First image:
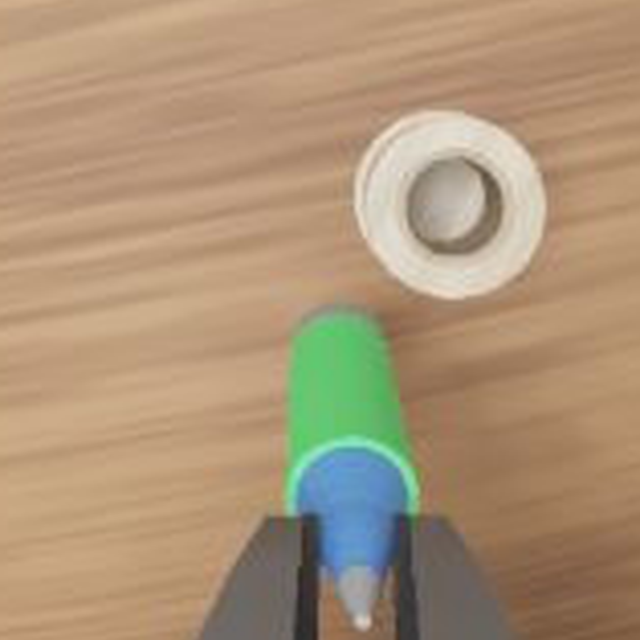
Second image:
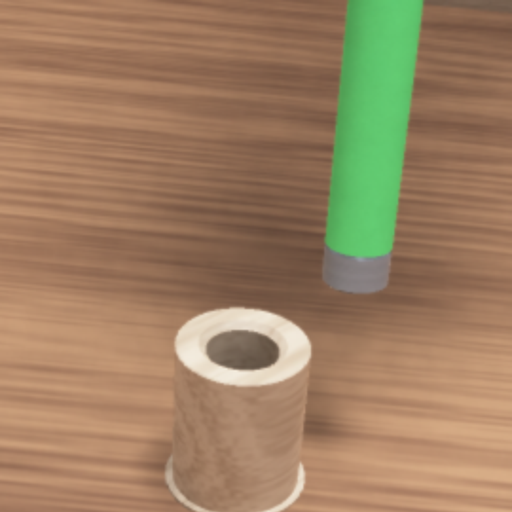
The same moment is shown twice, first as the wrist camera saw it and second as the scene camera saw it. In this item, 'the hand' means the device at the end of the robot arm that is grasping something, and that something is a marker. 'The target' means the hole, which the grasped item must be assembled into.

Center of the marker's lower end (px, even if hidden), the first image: [338, 345]
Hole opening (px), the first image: [455, 208]
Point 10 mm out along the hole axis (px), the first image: [459, 210]
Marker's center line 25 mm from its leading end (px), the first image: [341, 384]
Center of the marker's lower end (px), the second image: [354, 282]
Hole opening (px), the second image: [243, 344]
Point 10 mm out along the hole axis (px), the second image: [245, 313]
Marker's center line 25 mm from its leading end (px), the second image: [364, 196]
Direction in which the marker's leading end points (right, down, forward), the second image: [-0.07, 0.85, 0.53]
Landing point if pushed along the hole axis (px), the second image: [350, 314]
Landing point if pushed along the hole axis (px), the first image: [338, 337]
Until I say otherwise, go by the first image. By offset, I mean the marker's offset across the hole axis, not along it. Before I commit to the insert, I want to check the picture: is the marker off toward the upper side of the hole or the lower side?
It's off toward the lower side in the picture.
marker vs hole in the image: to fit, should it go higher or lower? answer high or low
high
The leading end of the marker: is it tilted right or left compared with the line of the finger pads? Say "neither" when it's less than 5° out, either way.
neither
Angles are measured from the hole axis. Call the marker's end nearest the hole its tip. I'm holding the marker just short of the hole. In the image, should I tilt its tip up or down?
Down
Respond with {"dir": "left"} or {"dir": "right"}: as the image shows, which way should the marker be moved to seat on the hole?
{"dir": "right"}
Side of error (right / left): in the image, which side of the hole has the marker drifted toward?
Left
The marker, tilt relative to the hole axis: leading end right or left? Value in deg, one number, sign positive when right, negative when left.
-2
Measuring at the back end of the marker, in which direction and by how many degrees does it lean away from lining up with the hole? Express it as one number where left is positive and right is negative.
-2°
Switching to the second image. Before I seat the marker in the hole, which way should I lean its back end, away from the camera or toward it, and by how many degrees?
Toward the camera, by 7 degrees.
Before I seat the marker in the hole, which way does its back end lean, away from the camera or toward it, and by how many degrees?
Away from the camera, by 7 degrees.
